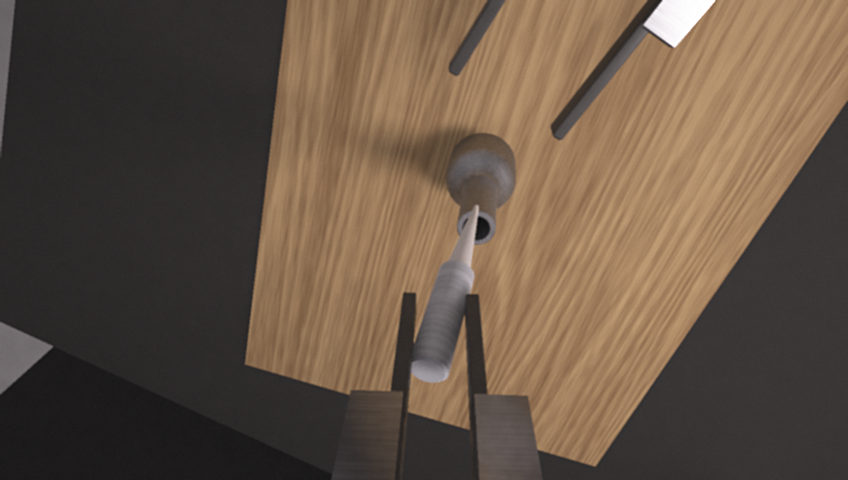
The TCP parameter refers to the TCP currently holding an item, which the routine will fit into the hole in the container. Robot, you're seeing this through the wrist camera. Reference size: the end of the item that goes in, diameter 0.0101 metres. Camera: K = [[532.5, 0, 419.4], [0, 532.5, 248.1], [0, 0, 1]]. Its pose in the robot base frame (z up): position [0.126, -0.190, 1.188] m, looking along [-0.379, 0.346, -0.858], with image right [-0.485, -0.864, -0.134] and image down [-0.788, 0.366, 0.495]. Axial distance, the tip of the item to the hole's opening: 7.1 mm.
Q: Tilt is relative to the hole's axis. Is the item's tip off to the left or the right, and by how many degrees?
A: The right, 7°
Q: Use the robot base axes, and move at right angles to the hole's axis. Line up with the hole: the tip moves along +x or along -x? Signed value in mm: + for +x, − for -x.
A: -13
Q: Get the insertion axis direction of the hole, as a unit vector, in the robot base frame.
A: [0.00, 0.00, -1.00]
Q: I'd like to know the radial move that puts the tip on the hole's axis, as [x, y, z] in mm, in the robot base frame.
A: [-12.9, 6.9, 0.0]
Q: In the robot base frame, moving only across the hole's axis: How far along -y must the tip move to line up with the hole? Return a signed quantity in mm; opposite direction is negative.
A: -7
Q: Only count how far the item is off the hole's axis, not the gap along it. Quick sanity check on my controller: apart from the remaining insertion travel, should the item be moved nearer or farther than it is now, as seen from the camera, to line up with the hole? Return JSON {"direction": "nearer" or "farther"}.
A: {"direction": "farther"}
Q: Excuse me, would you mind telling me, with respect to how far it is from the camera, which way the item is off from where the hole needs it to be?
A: Too near the camera
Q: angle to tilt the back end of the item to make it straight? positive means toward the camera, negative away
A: +13°
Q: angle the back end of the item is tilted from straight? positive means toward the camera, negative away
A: -13°
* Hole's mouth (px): (476, 228)
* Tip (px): (476, 206)
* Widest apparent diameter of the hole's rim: 28 px
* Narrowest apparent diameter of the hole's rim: 25 px
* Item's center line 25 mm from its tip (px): (465, 242)
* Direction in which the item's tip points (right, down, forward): [0.25, -0.66, 0.71]
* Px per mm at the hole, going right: 2.1
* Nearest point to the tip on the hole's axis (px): (475, 235)
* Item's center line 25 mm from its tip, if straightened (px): (473, 232)
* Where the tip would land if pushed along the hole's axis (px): (477, 200)
